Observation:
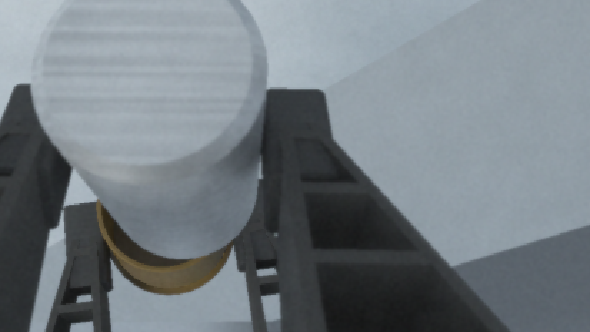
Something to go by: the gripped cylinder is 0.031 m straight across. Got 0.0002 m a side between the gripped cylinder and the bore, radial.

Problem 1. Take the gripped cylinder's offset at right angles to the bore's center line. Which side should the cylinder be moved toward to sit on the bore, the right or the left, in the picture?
left
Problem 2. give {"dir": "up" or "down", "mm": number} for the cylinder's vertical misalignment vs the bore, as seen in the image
{"dir": "down", "mm": 4.1}
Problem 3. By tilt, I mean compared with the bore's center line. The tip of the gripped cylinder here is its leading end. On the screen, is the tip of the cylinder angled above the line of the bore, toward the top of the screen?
Yes
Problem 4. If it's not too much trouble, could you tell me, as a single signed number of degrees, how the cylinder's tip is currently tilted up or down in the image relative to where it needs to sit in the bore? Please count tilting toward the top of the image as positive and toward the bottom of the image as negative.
+2.7°
